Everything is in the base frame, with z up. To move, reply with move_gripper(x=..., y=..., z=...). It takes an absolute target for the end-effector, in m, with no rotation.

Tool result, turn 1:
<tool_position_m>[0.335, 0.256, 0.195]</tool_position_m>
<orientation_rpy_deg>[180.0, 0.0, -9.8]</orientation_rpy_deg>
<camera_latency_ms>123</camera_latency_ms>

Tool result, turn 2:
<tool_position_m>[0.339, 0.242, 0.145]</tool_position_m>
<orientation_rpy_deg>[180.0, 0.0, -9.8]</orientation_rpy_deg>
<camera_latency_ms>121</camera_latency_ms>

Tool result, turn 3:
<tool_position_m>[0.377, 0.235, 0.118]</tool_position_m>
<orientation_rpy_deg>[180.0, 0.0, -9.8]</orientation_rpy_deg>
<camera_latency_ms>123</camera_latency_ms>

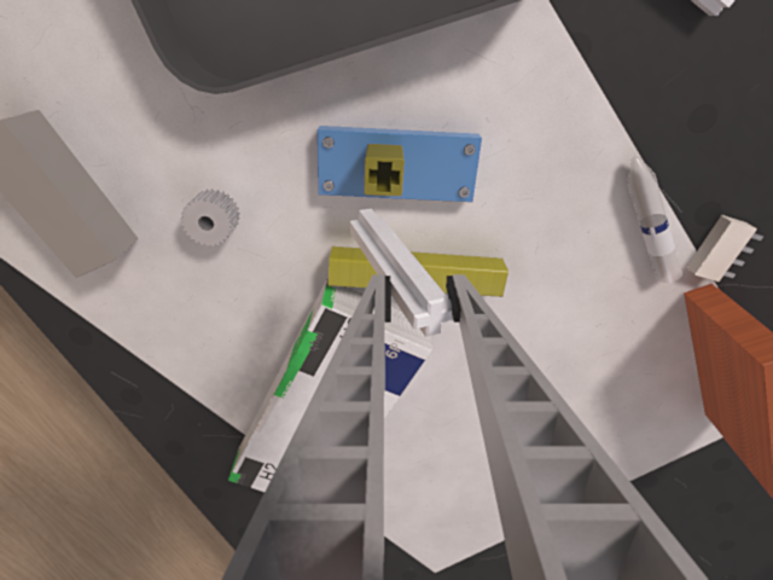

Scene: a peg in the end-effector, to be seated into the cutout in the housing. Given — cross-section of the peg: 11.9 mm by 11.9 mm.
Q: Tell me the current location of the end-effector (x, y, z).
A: [0.377, 0.235, 0.118]
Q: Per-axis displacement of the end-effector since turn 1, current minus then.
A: [0.042, -0.021, -0.077]
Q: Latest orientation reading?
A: [180.0, 0.0, -9.8]
